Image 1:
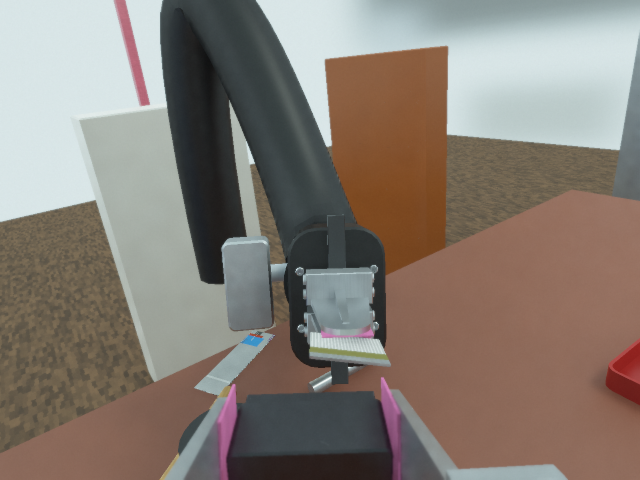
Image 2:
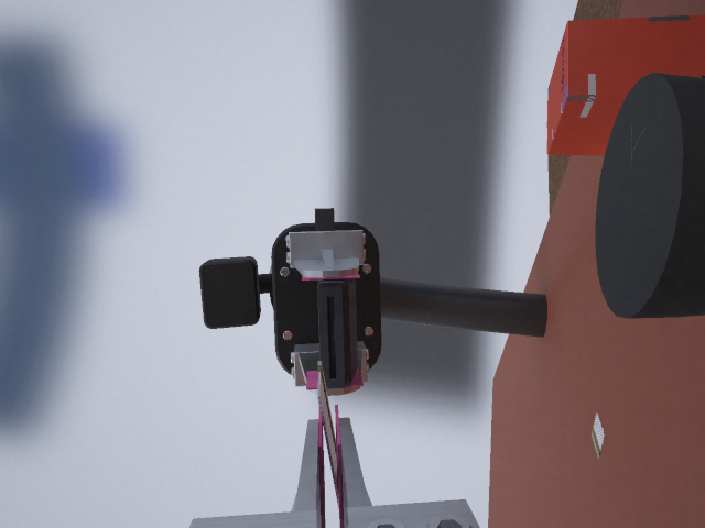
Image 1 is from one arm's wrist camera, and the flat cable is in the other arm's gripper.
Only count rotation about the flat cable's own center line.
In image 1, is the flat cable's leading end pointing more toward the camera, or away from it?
toward
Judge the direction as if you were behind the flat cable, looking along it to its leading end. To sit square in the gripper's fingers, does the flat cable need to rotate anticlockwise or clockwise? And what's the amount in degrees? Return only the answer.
8° clockwise
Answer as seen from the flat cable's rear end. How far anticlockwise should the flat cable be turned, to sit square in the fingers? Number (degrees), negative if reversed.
-8
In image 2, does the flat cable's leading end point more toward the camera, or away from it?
away
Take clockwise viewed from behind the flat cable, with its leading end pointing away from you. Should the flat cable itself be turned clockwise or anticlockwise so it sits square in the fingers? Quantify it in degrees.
8° clockwise
